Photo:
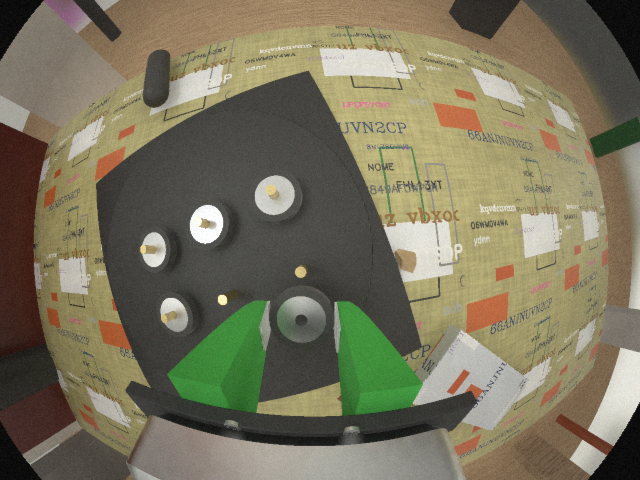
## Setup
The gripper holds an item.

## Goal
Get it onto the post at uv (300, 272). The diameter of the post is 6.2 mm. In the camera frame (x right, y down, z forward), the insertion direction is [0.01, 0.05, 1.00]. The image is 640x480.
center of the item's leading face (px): (302, 315)
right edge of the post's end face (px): (306, 272)
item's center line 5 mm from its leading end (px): (302, 317)
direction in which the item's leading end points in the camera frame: [0.04, 0.05, 1.00]
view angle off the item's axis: 17 degrees
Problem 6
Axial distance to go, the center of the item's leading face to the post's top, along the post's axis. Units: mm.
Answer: Unclear when looking along the axis: about 0 to 13 mm. A look from the side would help.
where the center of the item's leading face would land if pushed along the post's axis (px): (303, 314)
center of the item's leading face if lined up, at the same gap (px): (300, 272)
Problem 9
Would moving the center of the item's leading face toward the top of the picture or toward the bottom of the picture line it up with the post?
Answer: up
